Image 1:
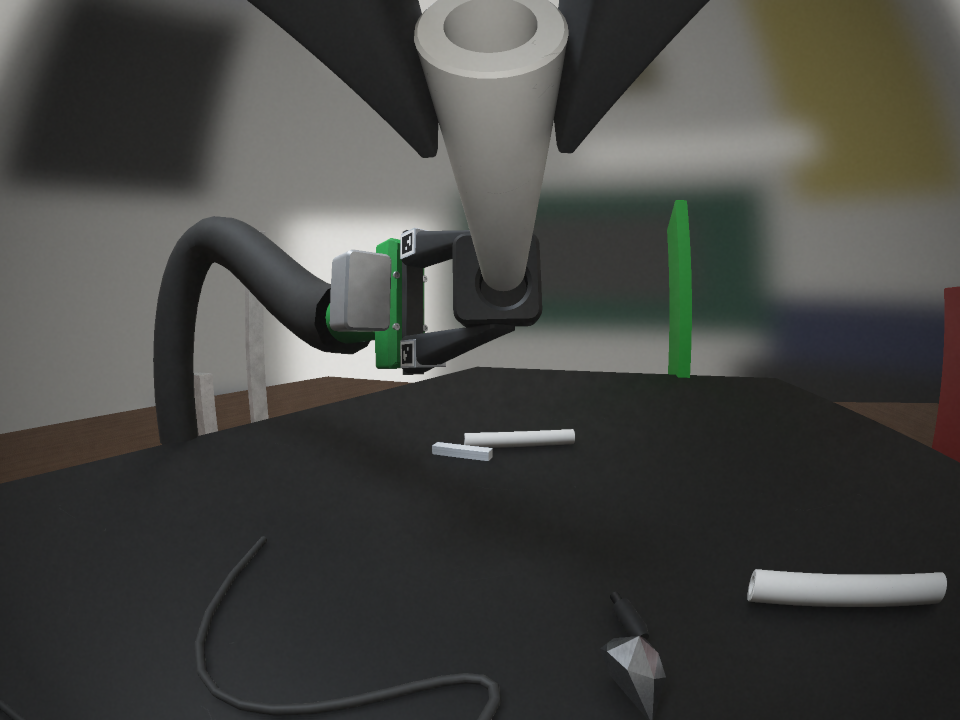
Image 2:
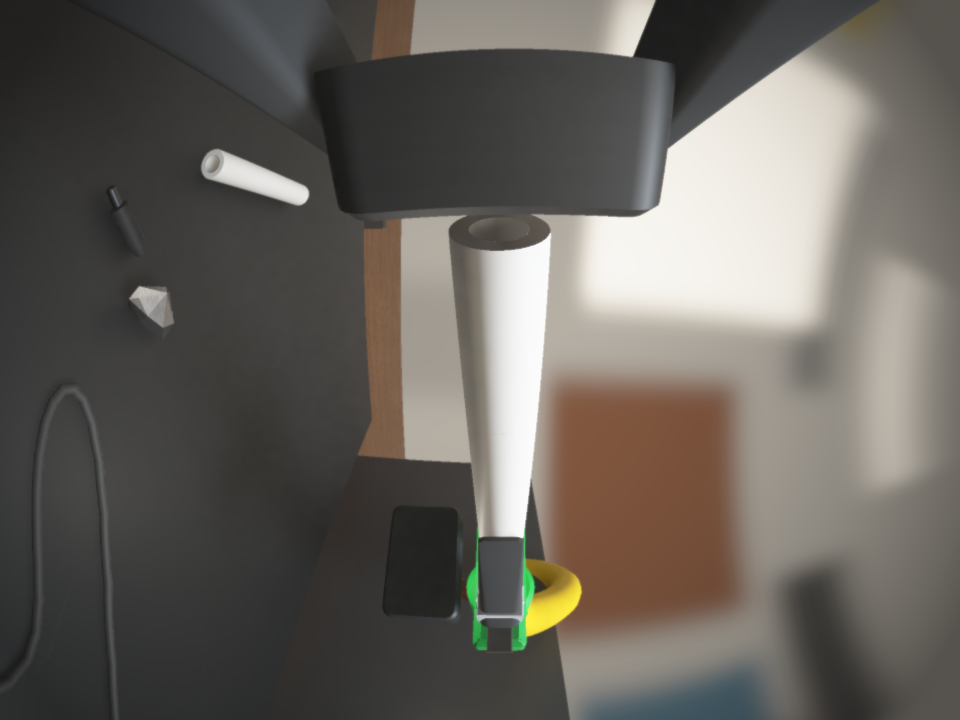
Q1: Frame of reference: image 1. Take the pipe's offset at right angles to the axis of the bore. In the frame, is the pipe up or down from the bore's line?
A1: It's up from the line in the frame.

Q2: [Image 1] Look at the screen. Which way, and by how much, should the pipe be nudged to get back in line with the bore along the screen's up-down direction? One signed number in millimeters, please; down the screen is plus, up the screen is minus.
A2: +3.2 mm

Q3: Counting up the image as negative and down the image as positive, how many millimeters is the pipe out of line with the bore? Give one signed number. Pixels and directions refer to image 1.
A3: -3.2 mm
